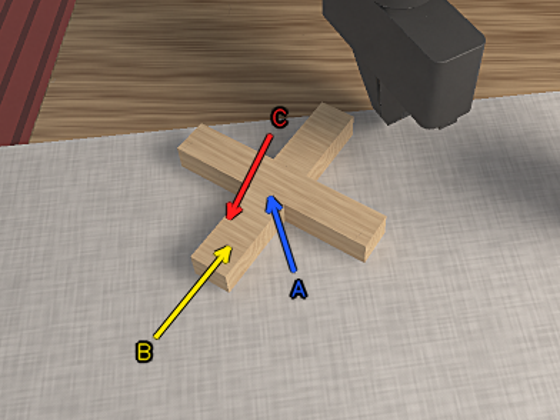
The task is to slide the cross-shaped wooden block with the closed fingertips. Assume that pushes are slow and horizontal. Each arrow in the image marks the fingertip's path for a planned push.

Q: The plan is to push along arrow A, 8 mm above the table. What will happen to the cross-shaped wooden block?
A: It slides, and turns clockwise by about 15° (seen from above).

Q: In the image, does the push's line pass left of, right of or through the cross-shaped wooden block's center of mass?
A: Left of it

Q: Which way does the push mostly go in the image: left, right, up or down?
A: up

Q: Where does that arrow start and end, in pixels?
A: From [293, 270] to [270, 198]
